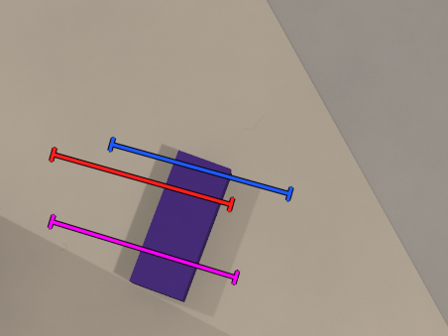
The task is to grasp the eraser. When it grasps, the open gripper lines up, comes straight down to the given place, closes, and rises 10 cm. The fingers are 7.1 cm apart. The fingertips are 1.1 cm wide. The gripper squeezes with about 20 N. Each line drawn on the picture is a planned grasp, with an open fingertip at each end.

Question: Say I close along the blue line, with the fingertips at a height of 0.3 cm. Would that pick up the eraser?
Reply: Yes.
